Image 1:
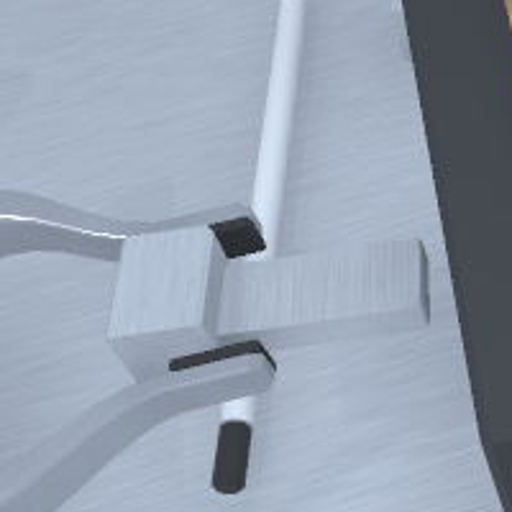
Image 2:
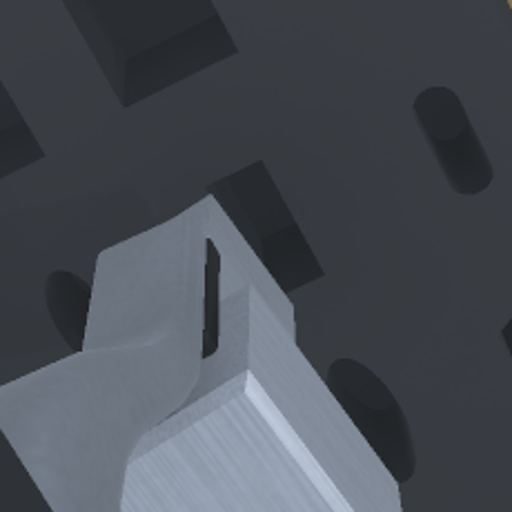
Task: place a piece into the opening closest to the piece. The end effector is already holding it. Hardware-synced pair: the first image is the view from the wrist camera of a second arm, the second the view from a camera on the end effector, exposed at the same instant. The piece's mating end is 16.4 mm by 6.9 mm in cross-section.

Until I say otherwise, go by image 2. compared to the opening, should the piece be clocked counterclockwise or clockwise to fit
clockwise
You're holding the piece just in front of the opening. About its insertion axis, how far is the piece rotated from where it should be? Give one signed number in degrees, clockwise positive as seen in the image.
-8°
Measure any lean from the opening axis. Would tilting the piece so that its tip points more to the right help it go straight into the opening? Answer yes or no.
no
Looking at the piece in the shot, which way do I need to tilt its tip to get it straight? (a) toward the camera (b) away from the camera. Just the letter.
a
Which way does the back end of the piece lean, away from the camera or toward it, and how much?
Toward the camera, 5 degrees.
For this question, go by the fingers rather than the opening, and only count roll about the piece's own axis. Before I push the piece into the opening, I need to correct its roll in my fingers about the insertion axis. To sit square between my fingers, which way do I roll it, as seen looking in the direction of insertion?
Clockwise
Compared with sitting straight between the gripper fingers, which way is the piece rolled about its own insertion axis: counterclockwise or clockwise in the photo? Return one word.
counterclockwise
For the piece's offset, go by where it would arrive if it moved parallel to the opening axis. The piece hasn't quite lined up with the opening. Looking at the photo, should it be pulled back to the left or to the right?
It should be pulled back to the right.
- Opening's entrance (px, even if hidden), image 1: (461, 270)
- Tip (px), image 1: (426, 282)
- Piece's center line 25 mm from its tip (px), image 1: (293, 301)
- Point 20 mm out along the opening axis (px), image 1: (353, 293)
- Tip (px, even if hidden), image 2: (227, 264)
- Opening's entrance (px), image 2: (265, 231)
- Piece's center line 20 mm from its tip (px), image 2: (223, 349)
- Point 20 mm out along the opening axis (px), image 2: (279, 321)
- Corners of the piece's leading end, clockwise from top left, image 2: (168, 225), (210, 198), (286, 302), (245, 328)
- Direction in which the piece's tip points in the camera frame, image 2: [0.05, -0.18, 0.98]
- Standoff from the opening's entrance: 7.0 mm
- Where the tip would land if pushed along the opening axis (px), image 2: (225, 234)
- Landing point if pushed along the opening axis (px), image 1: (463, 274)
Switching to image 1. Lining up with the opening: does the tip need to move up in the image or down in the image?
Up
